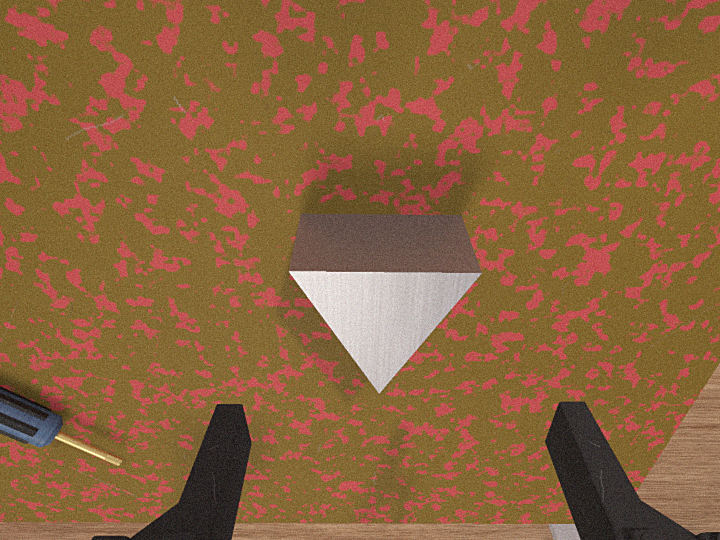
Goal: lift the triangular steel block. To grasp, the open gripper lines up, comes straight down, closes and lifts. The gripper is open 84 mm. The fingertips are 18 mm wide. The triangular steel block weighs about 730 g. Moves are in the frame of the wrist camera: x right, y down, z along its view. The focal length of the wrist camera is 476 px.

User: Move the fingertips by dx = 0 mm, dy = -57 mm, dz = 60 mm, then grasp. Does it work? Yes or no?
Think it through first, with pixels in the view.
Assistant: Open fingertips: [282, 234] and [491, 232]
Their height above the table: 14 mm
Way in: clear.
The fingers overlap it by 28 mm from their tips.
Width at the pads: 67 mm
Once gripped, the pads press on it head-on.
Weight: about 730 g
Center of mass: [381, 284], 20 mm horizontally from the middle of where it's gripped
The pads can hold that.
Answer: Yes

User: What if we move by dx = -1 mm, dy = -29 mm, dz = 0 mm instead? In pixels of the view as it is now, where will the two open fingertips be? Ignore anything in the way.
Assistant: [245, 319] and [549, 316]

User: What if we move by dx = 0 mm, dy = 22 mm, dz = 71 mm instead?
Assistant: [286, 421] and [484, 420]

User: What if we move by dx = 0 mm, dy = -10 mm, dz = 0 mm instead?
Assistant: [247, 388] and [551, 386]
